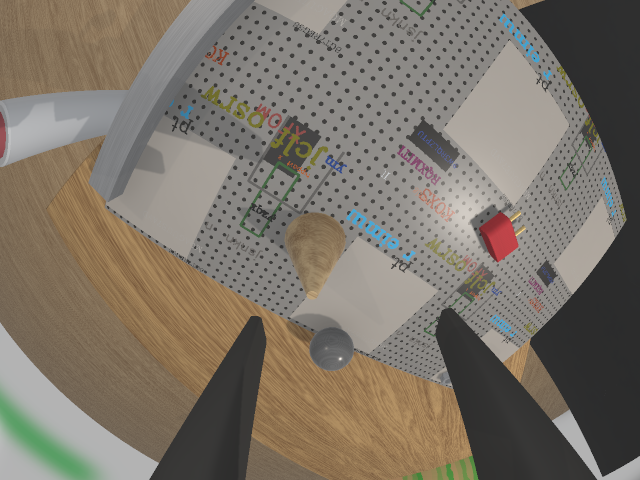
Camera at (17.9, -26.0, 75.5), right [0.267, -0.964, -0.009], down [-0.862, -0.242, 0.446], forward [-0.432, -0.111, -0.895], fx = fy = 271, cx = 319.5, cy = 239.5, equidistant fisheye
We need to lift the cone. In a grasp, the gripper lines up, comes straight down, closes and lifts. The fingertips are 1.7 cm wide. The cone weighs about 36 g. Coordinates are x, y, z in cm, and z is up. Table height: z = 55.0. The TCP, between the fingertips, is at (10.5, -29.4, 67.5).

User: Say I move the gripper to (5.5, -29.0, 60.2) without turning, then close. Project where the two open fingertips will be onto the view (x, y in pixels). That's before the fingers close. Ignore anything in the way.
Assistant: (267, 302) and (368, 300)

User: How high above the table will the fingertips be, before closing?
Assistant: 5.2 cm

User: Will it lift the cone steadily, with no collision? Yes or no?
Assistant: No

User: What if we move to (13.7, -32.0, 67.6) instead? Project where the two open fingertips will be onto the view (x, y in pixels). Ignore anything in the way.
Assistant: (349, 286) and (517, 273)

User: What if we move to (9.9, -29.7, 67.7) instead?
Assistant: (268, 341) and (438, 334)
